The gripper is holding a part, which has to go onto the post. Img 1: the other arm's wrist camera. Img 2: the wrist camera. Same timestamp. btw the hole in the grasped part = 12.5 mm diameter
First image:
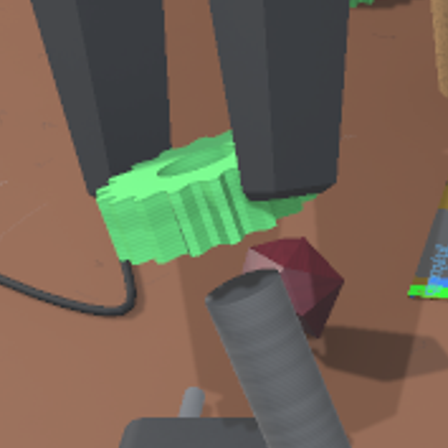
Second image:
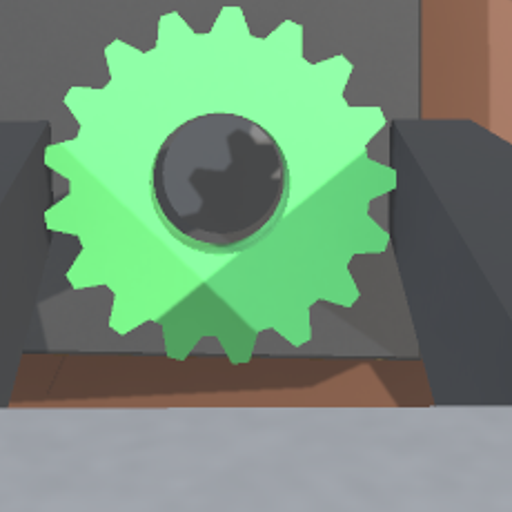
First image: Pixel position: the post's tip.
[241, 286]
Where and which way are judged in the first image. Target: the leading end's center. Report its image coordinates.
[218, 221]
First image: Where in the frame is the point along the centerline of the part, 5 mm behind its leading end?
[207, 189]
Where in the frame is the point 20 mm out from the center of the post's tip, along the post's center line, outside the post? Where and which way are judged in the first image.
[189, 164]
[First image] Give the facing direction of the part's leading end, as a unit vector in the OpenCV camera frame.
[0.29, 0.87, 0.41]
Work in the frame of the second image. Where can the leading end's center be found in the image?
[218, 177]
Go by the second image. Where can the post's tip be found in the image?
[221, 173]
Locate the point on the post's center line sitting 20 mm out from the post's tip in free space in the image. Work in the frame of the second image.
[228, 172]
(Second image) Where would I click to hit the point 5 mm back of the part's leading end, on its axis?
[219, 180]
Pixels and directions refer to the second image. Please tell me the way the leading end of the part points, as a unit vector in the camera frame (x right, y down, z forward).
[-0.01, 0.09, 1.00]
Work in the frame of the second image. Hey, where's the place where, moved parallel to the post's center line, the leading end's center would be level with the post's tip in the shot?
[215, 177]
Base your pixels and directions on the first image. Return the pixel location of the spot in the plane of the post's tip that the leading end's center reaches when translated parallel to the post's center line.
[246, 285]
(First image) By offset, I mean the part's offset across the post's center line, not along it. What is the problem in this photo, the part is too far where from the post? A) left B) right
B
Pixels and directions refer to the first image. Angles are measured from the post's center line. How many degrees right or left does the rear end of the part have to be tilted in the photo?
3° left.
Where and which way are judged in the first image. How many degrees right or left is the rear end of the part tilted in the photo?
3° right.
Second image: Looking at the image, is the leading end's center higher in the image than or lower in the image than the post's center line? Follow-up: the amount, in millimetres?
lower, 0.4 mm
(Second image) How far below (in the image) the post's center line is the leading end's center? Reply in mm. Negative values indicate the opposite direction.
0.4
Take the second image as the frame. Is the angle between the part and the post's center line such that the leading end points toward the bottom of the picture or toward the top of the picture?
up
